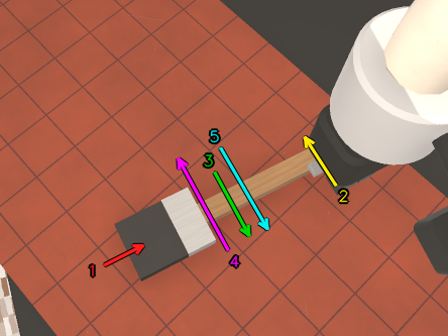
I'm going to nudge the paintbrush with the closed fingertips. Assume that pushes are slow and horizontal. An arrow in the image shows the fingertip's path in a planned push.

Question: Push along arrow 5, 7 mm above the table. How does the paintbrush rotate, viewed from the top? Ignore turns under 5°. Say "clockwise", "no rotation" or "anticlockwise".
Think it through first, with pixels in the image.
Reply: The push goes from (221, 148) to (267, 228).
In the image, it goes mostly down.
The center of mass is at (206, 212).
The push's line passes right of the center of mass.
Pushing down, right of the center of mass, turns it clockwise.
Answer: clockwise
